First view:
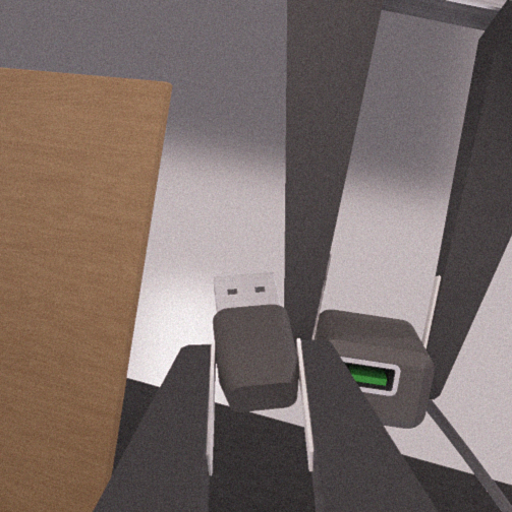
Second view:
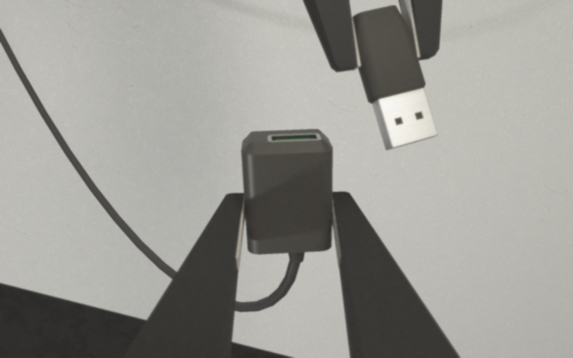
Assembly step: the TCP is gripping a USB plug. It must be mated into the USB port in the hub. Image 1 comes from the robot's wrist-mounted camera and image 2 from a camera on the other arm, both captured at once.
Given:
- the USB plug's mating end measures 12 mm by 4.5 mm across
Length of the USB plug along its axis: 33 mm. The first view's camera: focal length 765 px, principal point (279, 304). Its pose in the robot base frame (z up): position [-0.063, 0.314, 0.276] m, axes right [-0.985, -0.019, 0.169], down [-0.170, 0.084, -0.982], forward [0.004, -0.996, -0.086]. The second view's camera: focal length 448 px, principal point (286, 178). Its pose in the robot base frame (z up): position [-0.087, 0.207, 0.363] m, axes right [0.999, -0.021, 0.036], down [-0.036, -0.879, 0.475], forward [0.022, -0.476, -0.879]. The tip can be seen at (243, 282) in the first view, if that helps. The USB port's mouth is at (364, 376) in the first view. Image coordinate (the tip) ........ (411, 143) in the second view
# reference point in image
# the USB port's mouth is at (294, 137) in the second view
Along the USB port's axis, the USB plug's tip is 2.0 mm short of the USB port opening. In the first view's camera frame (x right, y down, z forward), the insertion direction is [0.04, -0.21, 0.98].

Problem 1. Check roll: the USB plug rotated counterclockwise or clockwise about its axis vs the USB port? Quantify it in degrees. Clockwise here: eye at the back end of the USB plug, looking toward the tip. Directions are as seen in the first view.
counterclockwise, 10°

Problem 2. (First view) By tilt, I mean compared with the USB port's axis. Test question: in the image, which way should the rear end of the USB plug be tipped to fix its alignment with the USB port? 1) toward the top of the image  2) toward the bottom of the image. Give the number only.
1

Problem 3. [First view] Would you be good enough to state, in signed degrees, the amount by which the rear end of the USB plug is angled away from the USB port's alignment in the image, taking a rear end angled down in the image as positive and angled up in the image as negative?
+25°

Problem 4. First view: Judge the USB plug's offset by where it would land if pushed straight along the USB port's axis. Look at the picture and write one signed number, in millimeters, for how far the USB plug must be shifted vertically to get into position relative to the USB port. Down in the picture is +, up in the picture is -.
+19.7 mm

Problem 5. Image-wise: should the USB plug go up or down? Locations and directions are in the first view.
Down

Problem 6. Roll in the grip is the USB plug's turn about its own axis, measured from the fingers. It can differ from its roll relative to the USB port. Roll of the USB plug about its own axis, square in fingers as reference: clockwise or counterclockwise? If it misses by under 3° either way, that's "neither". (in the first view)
neither

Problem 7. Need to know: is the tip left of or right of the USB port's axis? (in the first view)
left

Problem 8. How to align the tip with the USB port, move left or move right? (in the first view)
right

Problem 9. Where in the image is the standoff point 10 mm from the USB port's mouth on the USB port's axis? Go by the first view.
(367, 391)

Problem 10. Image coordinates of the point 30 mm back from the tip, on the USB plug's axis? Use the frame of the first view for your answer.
(261, 386)

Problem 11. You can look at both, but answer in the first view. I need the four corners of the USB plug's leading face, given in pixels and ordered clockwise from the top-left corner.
(212, 276), (273, 271), (273, 289), (214, 294)

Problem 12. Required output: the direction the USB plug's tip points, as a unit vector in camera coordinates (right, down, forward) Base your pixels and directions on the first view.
[-0.14, -0.60, 0.78]

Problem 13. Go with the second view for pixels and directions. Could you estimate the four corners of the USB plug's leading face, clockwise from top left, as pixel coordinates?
(385, 151), (392, 148), (438, 135), (429, 138)

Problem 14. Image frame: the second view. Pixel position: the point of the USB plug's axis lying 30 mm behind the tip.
(376, 24)

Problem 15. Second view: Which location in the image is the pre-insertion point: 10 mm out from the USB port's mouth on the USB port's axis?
(293, 100)

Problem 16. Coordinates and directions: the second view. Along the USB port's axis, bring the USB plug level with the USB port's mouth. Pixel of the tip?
(411, 151)

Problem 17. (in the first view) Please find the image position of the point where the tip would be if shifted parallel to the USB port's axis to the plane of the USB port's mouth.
(244, 281)
